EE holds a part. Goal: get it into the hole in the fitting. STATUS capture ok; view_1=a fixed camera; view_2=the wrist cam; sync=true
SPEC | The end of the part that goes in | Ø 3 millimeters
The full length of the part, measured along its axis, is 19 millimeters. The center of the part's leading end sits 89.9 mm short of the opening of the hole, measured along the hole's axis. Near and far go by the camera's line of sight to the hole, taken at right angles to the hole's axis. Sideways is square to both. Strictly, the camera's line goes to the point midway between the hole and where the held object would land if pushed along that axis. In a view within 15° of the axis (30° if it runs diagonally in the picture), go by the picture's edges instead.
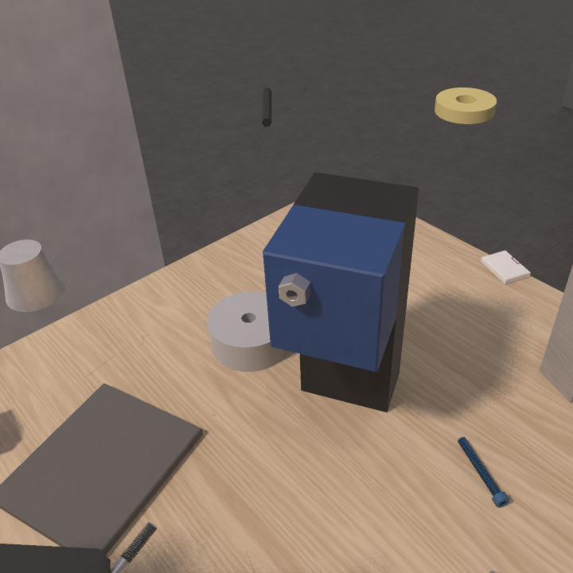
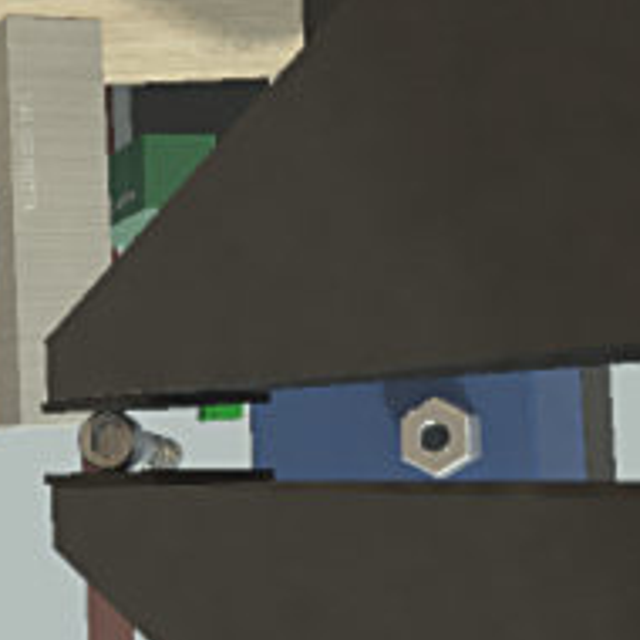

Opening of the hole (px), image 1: [291, 295]
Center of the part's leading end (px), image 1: [152, 525]
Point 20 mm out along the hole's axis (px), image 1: [270, 334]
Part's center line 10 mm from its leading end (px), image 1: [124, 561]
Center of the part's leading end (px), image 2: [166, 454]
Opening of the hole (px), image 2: [433, 437]
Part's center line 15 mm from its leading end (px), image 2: [121, 443]
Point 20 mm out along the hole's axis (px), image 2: [388, 439]
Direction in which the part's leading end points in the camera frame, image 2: [0.32, 0.11, 0.94]
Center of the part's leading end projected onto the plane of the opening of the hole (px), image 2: [453, 438]
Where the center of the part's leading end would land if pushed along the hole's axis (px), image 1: [284, 293]

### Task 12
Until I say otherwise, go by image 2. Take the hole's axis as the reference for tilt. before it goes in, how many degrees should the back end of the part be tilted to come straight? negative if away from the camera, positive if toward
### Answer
-12.6°

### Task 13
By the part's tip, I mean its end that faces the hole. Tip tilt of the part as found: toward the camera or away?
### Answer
As found, the tip is tilted 12.6° away from the camera.

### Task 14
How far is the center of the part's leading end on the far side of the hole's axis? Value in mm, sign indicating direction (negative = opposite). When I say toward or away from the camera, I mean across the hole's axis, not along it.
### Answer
-3

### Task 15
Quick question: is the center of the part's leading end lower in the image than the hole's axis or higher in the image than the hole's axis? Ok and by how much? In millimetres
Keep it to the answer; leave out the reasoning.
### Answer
0 mm

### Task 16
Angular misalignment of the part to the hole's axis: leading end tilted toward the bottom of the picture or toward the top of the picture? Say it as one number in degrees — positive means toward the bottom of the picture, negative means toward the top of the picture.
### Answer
4.0
